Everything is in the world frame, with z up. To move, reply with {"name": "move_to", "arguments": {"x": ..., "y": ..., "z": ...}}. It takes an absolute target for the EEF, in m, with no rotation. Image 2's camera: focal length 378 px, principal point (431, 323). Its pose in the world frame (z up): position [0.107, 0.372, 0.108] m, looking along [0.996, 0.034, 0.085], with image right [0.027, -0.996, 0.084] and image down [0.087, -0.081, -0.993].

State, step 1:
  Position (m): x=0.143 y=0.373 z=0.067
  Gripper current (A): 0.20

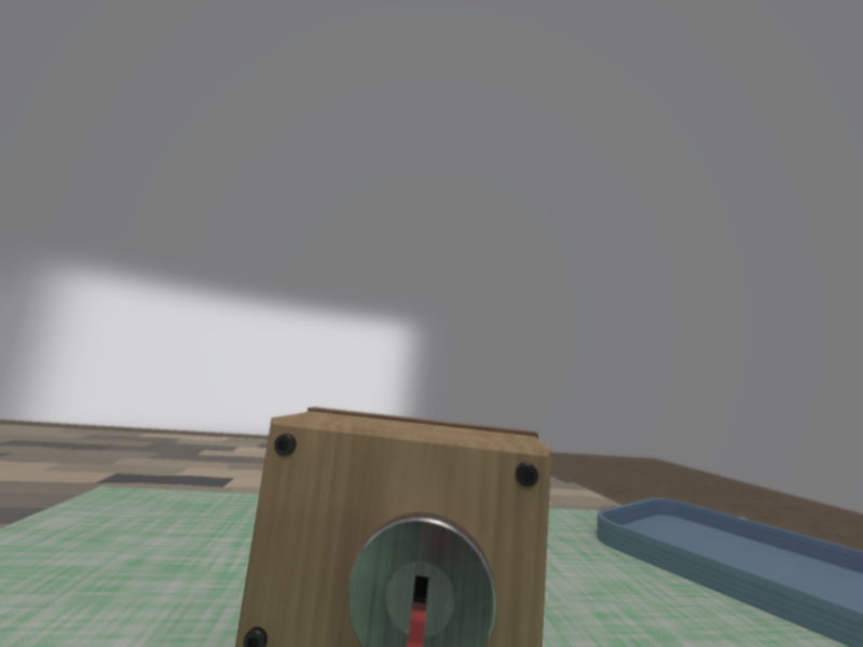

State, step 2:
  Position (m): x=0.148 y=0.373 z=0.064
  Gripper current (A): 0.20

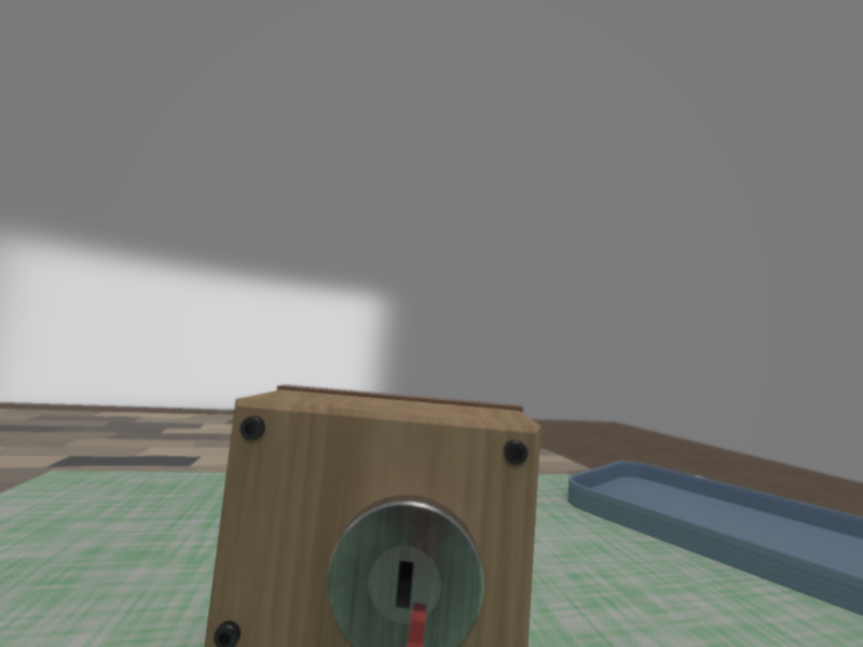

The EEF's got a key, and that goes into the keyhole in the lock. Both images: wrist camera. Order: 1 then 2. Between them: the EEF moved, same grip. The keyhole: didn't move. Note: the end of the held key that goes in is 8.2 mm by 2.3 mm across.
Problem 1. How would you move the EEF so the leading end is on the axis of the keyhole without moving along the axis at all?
{"name": "move_to", "arguments": {"x": 0.148, "y": 0.376, "z": 0.064}}
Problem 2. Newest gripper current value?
0.20 A
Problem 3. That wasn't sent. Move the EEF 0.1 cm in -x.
{"name": "move_to", "arguments": {"x": 0.147, "y": 0.373, "z": 0.064}}
